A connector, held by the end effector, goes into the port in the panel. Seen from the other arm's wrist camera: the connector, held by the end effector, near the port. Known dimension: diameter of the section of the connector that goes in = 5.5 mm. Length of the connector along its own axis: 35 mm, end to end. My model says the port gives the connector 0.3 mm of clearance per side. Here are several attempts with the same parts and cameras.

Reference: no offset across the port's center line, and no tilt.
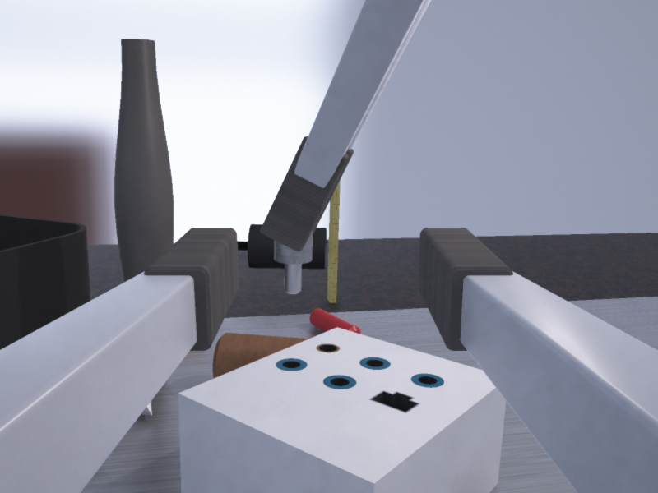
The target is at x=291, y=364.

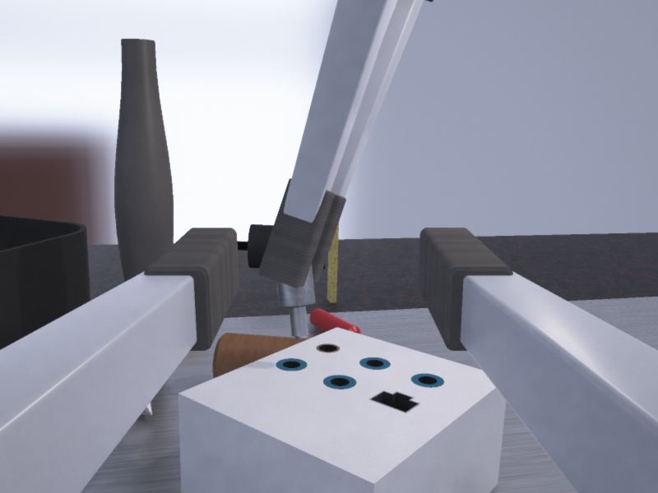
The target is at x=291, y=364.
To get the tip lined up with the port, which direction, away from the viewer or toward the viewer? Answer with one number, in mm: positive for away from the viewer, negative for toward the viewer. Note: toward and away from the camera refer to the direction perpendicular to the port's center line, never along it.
0.5
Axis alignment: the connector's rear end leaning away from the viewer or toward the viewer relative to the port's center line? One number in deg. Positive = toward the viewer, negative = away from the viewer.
-14
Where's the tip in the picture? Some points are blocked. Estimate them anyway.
x=300, y=337

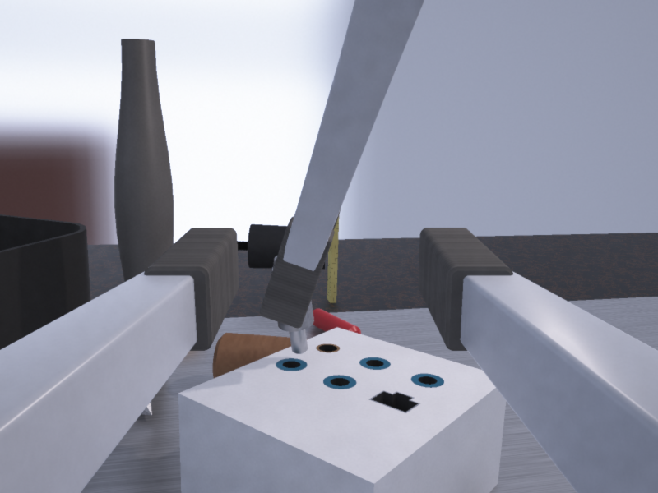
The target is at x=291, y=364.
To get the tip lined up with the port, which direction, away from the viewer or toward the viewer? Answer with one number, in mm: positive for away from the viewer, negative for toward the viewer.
-4.3
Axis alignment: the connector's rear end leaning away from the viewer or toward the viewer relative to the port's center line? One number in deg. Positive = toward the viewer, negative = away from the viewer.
9
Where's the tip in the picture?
x=300, y=351

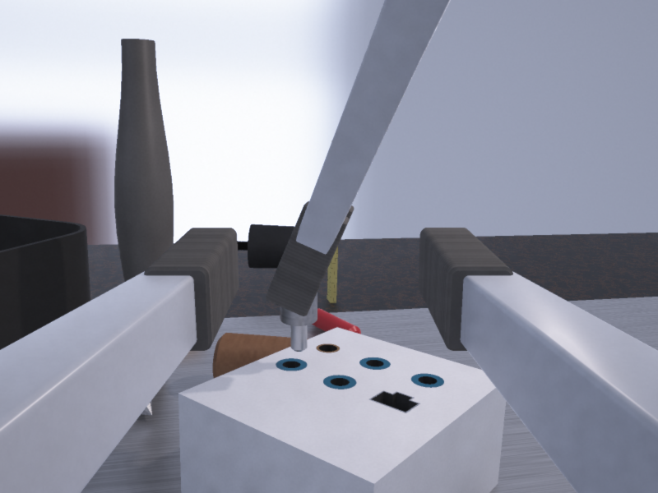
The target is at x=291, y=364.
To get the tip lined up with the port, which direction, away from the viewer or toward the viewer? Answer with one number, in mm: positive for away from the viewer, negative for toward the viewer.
0.5
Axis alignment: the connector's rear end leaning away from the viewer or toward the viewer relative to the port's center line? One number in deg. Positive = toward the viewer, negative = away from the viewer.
5
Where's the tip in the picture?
x=299, y=349

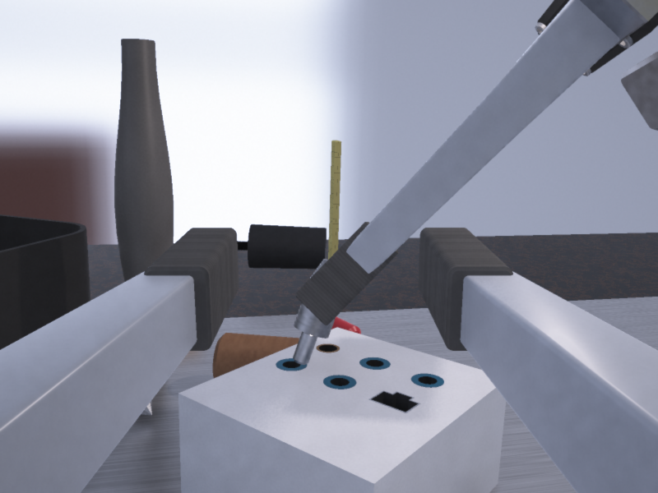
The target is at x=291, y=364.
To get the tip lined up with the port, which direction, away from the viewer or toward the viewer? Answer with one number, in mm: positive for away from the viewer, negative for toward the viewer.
3.7
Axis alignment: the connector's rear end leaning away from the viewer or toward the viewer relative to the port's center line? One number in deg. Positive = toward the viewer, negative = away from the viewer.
-8
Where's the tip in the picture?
x=299, y=362

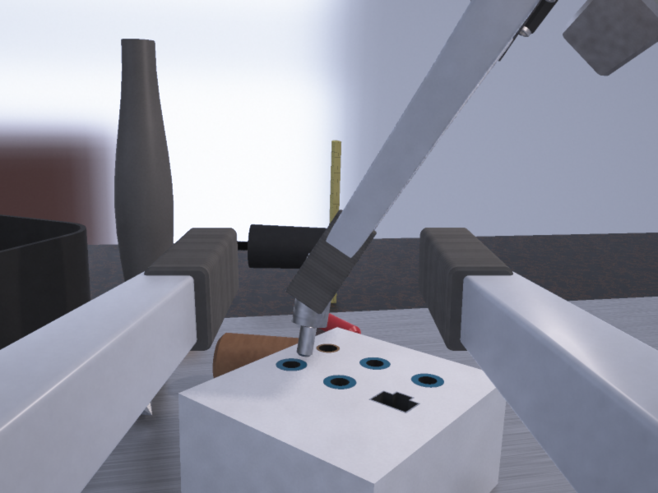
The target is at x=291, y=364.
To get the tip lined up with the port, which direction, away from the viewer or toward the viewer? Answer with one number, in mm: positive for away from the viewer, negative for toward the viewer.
-4.7
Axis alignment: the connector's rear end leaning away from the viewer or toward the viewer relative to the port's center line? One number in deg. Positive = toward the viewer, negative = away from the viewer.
-10
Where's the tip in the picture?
x=304, y=355

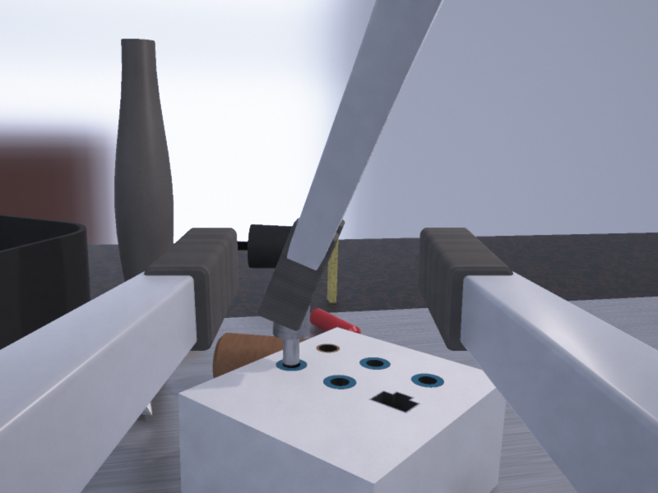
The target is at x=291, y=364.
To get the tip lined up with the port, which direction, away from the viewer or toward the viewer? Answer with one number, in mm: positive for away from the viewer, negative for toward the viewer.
-0.1
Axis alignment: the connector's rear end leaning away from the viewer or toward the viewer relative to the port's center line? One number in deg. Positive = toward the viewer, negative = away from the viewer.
0
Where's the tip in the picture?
x=290, y=364

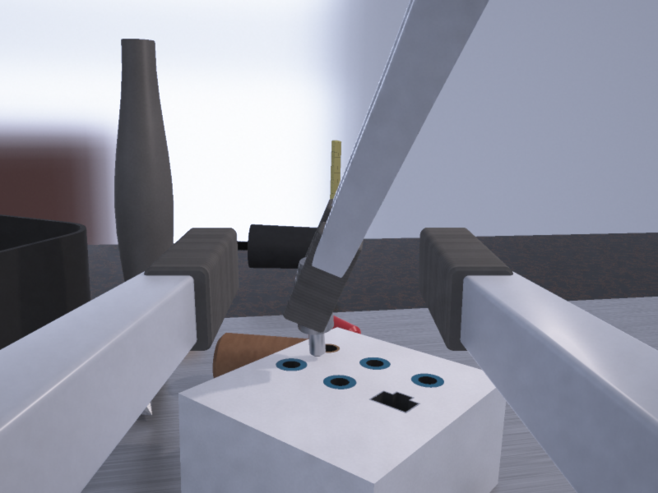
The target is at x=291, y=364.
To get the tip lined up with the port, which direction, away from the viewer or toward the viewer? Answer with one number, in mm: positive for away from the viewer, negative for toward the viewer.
-5.8
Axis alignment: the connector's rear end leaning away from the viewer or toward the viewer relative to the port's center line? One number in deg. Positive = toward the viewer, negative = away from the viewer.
10
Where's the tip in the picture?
x=317, y=353
